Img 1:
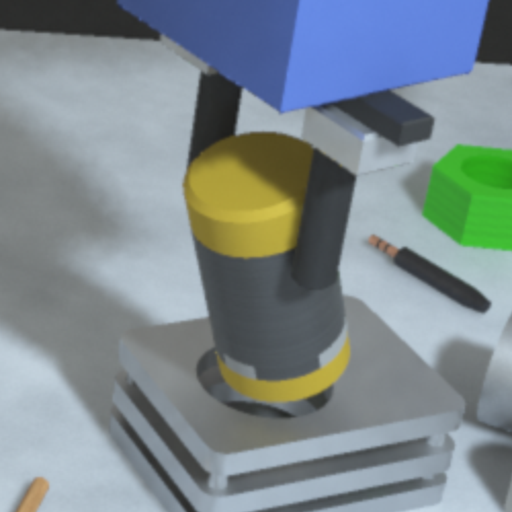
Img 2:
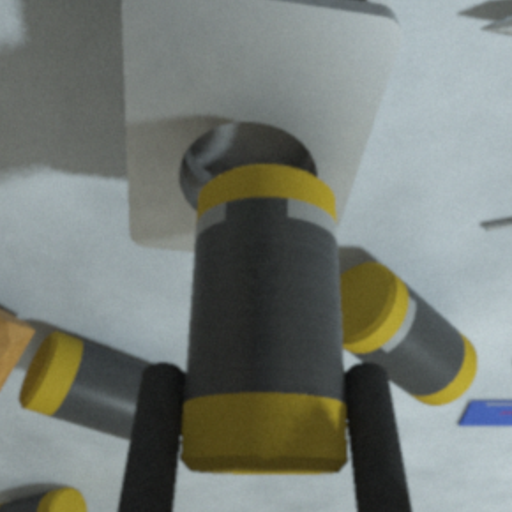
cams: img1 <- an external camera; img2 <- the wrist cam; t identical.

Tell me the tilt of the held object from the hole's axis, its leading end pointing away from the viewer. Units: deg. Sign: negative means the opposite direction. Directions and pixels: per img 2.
-20
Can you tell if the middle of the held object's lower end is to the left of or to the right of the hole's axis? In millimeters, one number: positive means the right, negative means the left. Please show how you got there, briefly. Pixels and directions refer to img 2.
Leading end at (266, 197), hole at (248, 181)
Gap along the axis ≈ 8.5 mm
Pushed straight in, it lands at (266, 176)
Its miss has a component of 18.2 px to the right
Scale that way ≈ 3.71 px/mm
Offset = 18.2 / 3.71 = 4.9 mm
Answer: 4.9
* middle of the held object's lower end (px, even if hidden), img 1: (284, 360)
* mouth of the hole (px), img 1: (264, 378)
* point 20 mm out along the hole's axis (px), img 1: (275, 316)
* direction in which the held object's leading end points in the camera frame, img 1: [0.23, 0.74, 0.63]
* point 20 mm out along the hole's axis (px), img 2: (246, 232)
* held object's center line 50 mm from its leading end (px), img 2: (264, 394)
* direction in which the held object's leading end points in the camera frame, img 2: [0.01, -0.91, 0.42]
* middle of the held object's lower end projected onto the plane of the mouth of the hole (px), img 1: (280, 386)
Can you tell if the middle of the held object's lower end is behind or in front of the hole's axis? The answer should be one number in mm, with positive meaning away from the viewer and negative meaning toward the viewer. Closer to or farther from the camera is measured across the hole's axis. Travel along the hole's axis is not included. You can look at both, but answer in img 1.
-2.5
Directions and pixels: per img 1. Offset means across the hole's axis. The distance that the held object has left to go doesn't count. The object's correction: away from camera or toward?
Away from the camera.
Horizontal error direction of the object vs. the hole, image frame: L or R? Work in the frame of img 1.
R
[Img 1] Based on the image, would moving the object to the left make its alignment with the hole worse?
No
